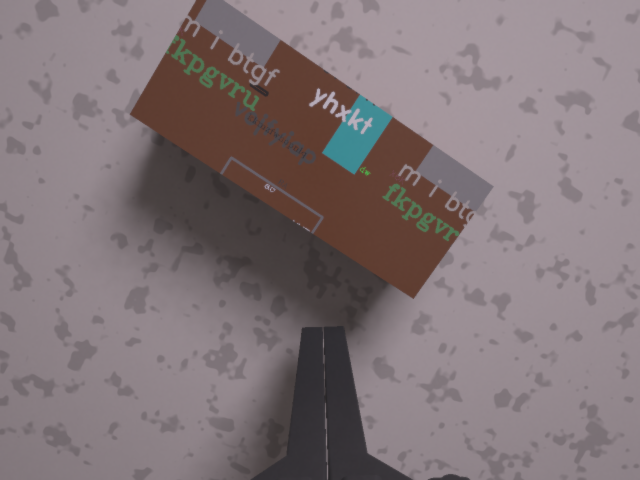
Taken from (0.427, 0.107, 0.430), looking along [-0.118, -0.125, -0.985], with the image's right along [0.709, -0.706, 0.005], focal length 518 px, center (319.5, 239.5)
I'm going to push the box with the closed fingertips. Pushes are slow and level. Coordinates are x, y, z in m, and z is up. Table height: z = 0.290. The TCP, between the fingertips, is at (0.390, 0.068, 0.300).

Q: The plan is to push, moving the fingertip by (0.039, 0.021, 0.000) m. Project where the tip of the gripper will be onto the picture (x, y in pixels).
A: (375, 193)

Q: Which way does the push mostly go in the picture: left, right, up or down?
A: up

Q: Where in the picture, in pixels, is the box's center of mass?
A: (314, 150)

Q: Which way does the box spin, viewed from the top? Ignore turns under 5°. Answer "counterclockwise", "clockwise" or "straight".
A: counterclockwise

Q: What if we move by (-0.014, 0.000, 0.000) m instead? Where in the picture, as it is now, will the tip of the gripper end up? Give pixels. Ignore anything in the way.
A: (287, 389)

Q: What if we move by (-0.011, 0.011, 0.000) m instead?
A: (263, 355)
